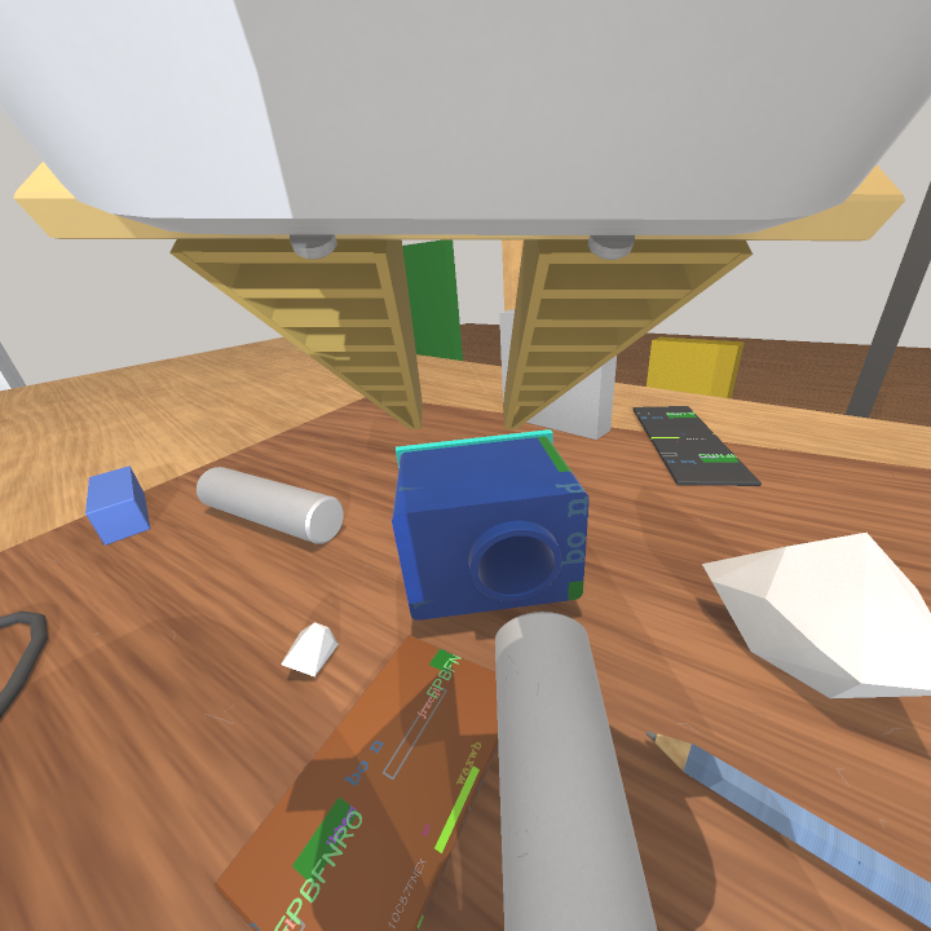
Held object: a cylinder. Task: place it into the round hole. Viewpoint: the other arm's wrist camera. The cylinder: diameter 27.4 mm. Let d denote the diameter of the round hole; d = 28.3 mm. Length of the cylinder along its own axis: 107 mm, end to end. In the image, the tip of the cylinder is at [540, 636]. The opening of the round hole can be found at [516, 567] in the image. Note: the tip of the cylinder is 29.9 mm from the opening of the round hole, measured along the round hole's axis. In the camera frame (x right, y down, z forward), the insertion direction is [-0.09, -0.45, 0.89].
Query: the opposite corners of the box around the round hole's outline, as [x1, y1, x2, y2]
[478, 535, 554, 596]
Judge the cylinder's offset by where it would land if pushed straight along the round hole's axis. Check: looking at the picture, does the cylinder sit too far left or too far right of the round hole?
Too far right
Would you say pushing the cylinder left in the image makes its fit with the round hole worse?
No
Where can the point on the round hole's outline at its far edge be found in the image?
[524, 594]
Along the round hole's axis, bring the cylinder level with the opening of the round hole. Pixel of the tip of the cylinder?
[519, 568]
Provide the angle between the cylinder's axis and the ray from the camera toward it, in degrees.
59°
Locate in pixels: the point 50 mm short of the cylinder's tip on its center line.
[570, 867]
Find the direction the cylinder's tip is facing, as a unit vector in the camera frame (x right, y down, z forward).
[0.03, -0.58, 0.81]
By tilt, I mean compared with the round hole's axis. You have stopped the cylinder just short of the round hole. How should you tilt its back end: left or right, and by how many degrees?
Right, 9°
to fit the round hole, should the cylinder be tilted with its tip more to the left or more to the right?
left
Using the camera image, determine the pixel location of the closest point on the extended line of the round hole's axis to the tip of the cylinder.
[536, 634]
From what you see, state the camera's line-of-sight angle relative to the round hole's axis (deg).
43°
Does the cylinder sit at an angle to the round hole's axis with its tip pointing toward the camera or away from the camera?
Toward
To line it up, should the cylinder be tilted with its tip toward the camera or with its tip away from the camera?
Tilt it 7° with its tip away from the camera.
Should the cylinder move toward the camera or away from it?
toward
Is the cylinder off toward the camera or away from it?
away
